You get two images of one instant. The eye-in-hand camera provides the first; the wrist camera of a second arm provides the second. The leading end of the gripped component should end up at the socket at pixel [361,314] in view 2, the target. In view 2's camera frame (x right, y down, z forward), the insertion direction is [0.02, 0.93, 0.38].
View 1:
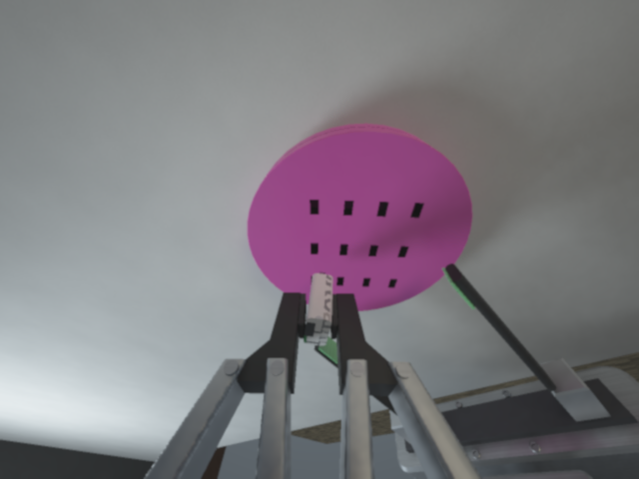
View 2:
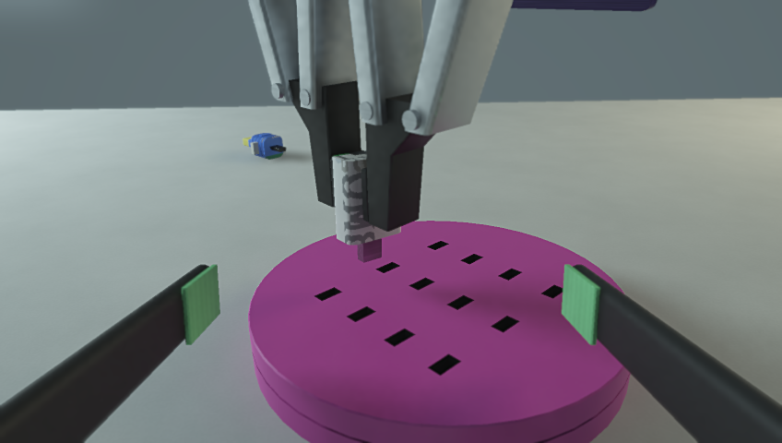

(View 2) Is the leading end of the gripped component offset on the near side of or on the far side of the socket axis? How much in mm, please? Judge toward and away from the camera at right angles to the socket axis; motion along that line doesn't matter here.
17 mm to the far side
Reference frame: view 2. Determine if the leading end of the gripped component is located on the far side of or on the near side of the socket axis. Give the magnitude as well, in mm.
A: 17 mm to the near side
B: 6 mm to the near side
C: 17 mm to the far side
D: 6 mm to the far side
C
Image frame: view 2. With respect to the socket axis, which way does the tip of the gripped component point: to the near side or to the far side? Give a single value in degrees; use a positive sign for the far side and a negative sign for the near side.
-3
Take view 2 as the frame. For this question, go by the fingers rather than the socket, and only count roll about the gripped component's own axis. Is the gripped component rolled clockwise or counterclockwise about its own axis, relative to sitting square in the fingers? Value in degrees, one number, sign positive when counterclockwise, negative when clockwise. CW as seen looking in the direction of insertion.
-6
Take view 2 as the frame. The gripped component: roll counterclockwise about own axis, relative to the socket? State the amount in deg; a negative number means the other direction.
-6
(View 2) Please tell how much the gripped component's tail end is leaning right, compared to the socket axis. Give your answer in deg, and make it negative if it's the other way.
0
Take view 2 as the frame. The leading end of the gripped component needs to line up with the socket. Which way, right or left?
Left
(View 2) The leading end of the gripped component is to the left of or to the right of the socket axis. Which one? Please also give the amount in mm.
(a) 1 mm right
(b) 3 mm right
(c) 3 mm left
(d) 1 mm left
b
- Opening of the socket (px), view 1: [340, 281]
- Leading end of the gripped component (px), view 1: [321, 276]
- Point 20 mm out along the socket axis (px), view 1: [341, 310]
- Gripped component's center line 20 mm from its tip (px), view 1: [319, 307]
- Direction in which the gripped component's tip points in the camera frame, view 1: [0.07, -0.58, 0.81]
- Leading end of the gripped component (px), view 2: [369, 258]
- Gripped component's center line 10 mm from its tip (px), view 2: [369, 227]
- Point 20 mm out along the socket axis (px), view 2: [358, 249]
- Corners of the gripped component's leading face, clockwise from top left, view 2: [357, 259], [375, 254], [381, 257], [363, 263]
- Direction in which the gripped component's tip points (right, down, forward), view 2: [0.01, 0.95, 0.33]
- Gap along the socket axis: 9 mm
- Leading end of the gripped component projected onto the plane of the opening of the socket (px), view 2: [370, 284]
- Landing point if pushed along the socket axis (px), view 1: [322, 264]
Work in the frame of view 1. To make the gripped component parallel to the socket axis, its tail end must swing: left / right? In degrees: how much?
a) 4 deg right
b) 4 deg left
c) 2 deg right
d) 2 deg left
c
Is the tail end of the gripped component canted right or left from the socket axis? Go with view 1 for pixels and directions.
Left
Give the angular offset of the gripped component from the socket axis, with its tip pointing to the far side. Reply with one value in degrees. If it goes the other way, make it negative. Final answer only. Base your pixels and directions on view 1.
2
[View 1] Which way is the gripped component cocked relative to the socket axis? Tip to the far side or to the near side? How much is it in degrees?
2 deg to the far side
